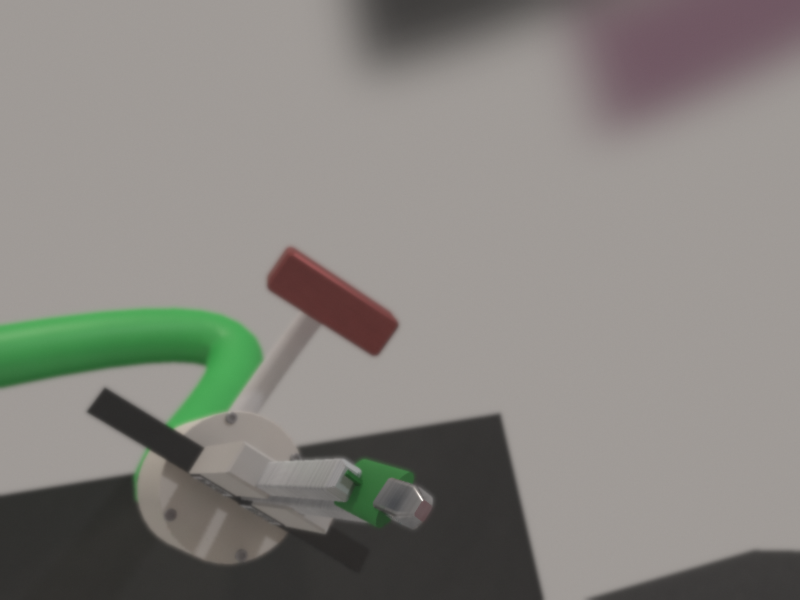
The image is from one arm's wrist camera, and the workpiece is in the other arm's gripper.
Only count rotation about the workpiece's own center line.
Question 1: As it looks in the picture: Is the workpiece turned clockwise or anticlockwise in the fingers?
clockwise
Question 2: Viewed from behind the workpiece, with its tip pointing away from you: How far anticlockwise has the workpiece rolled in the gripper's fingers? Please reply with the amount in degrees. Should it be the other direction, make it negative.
4
